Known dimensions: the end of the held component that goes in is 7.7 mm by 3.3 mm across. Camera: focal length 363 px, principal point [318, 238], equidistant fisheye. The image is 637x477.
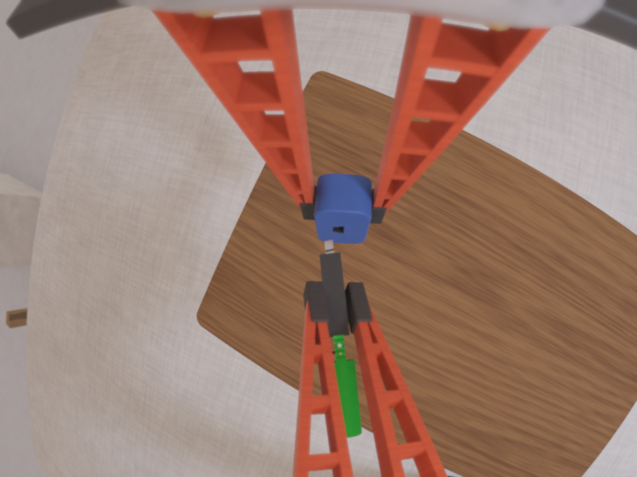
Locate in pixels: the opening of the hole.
[338, 229]
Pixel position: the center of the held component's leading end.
[328, 242]
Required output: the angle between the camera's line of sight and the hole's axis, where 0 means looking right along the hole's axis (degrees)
71
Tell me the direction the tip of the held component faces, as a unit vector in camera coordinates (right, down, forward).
[-0.10, -0.95, 0.30]
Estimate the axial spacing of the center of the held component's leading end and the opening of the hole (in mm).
8.8
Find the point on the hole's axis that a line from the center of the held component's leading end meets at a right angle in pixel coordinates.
[337, 249]
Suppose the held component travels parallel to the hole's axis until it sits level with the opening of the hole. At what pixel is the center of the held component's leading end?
[330, 222]
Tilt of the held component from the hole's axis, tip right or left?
Left
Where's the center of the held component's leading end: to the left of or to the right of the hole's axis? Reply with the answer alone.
Left
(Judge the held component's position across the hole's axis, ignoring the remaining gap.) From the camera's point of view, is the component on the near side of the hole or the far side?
The near side.
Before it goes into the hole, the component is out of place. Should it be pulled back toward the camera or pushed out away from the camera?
Pushed out
